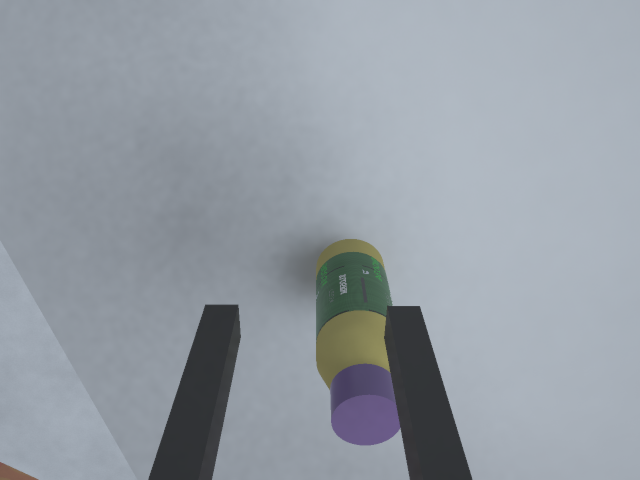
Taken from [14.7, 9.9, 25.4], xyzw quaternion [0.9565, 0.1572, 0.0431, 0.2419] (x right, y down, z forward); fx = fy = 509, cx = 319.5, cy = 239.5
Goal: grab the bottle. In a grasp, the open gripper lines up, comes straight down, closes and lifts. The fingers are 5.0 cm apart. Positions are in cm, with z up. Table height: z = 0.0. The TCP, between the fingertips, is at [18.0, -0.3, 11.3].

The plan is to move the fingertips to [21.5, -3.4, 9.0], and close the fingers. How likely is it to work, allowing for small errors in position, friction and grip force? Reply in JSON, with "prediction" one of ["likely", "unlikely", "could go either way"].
{"prediction": "could go either way"}
